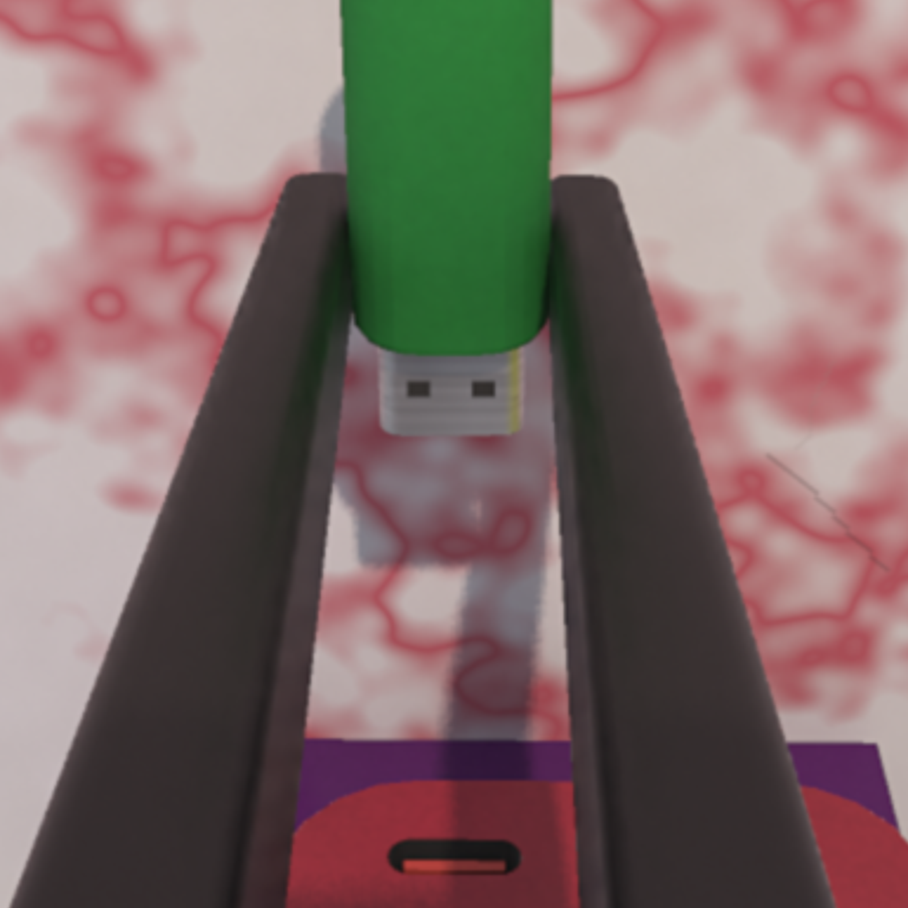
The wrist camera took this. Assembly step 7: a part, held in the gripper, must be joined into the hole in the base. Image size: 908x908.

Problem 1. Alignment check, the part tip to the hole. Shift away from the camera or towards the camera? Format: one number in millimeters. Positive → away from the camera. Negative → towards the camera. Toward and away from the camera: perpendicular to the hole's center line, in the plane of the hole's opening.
0.1

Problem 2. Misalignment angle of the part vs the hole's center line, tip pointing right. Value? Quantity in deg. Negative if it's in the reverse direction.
0.4

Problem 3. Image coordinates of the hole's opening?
(454, 856)

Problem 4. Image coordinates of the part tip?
(452, 425)

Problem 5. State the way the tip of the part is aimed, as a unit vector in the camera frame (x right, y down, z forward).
[0.01, 0.89, 0.46]

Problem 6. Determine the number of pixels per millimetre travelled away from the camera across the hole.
11.6

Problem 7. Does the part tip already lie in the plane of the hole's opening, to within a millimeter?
no

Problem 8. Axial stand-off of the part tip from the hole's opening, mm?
34.1 mm

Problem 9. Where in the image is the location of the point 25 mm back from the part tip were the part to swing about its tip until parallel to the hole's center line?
(449, 23)

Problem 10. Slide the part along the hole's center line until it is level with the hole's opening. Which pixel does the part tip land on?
(454, 857)

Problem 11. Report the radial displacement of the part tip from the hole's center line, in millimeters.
0.1 mm
